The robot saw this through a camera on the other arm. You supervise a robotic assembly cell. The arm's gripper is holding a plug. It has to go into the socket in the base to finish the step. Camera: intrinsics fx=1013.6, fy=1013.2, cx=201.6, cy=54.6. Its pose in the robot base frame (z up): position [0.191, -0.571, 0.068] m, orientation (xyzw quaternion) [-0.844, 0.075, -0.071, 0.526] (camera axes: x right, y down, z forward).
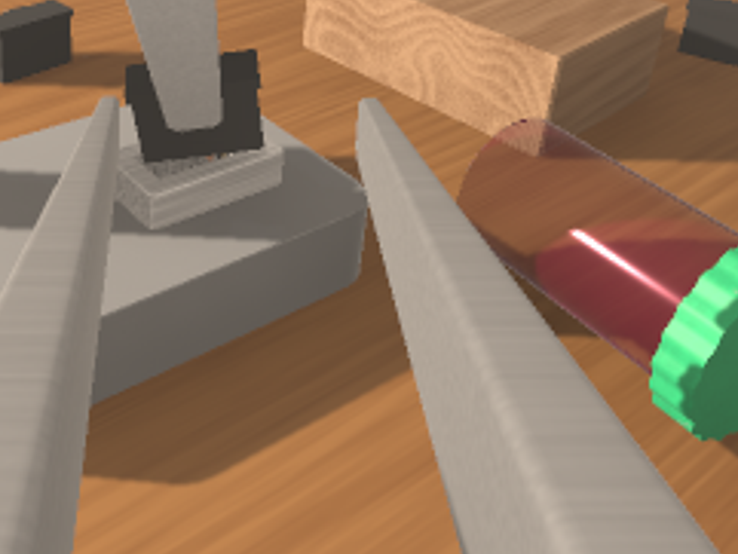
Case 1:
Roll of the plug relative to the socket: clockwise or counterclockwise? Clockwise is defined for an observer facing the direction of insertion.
Clockwise
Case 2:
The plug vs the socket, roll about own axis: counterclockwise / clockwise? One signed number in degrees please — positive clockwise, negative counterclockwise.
33.7
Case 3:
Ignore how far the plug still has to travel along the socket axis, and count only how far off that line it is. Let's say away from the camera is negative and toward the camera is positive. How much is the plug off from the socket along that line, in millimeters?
+3.6 mm
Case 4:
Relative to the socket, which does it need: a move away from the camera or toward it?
away
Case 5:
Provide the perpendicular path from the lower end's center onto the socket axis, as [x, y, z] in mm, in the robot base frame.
[-0.6, 3.8, 0.0]
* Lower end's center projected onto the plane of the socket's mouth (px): [202, 162]
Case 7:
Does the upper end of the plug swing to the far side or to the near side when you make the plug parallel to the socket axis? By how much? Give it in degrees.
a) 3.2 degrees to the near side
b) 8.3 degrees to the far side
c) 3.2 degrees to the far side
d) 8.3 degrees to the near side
b
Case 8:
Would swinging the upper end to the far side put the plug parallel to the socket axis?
Yes
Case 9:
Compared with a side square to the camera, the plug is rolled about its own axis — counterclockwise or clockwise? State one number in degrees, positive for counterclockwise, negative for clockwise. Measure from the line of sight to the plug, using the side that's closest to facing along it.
-4.3
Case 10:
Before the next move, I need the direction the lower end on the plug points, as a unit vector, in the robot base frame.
[0.20, 0.10, -0.97]
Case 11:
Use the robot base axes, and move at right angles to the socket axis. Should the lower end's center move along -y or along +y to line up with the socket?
+y
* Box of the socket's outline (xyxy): [132, 125, 256, 179]
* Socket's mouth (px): [195, 151]
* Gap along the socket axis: 4.1 mm
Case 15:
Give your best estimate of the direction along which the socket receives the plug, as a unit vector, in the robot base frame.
[0.00, 0.00, -1.00]
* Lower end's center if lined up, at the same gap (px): [196, 131]
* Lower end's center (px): [203, 141]
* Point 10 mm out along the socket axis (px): [197, 102]
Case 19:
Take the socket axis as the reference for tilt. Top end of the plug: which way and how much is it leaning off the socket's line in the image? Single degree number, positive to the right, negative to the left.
-9.9°
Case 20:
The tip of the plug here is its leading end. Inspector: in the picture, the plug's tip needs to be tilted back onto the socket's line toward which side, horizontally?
Left
